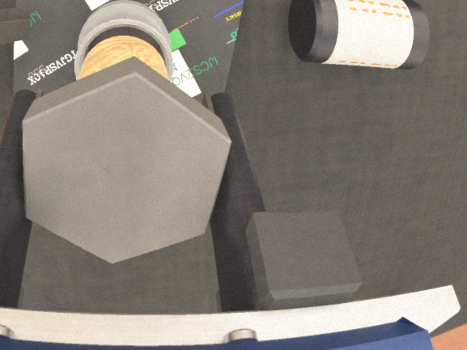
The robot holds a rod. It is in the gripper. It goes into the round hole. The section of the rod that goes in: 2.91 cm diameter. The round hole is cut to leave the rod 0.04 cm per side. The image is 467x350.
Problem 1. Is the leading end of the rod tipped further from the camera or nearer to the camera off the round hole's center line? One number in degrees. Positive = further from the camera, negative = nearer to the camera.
-0.4
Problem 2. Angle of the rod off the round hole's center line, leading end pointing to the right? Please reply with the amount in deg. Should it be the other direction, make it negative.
0.0
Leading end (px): [123, 77]
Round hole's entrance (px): [124, 68]
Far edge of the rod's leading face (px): [123, 116]
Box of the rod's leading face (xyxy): [81, 35, 166, 116]
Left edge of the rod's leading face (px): [80, 77]
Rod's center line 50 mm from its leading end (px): [122, 148]
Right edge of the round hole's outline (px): [166, 69]
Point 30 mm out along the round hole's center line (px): [123, 98]
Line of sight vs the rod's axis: 18.4 deg
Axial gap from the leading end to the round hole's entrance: 7.5 mm
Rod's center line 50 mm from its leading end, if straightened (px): [122, 146]
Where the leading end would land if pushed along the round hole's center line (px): [123, 71]
